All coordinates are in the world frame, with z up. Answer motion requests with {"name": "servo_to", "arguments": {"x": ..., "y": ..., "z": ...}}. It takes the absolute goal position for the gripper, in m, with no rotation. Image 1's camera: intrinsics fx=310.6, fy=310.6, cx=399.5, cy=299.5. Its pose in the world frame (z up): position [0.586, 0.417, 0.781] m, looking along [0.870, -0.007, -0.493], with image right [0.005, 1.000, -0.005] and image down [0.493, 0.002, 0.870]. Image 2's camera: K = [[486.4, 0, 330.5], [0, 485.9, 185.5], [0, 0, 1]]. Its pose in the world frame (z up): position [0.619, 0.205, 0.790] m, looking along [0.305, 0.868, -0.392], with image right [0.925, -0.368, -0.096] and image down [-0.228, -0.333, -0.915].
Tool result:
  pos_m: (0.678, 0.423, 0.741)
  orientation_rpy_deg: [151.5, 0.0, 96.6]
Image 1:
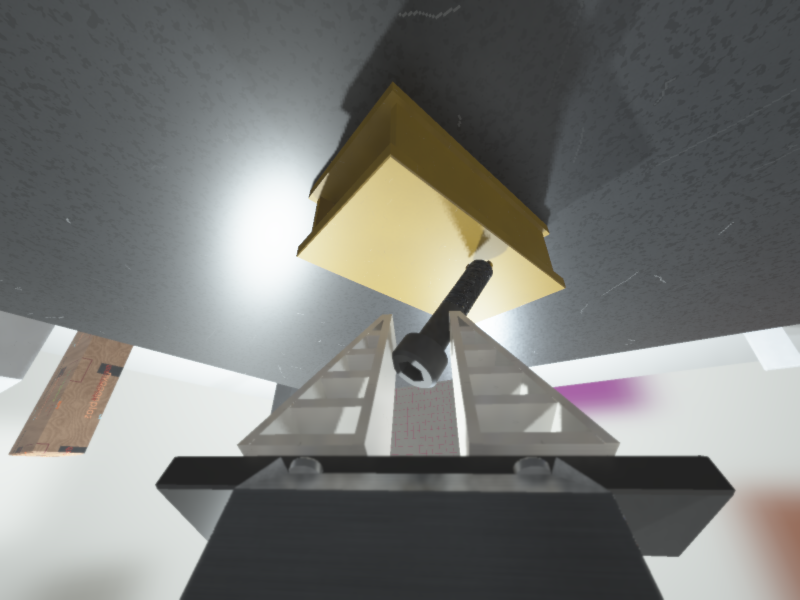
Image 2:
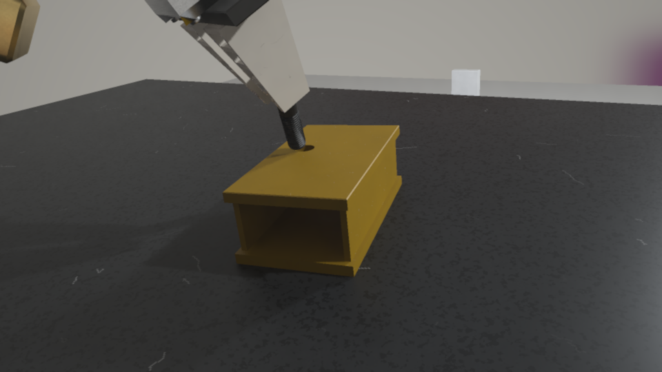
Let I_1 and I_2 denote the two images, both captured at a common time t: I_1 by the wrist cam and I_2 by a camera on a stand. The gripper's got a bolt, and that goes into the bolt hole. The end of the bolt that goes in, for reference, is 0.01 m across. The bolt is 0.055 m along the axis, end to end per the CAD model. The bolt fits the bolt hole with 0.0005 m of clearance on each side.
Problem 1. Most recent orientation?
[151.5, 0.0, 96.6]
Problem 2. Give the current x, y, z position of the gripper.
(0.678, 0.423, 0.741)
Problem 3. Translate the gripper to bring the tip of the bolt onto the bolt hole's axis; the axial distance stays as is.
{"name": "servo_to", "arguments": {"x": 0.682, "y": 0.423, "z": 0.741}}
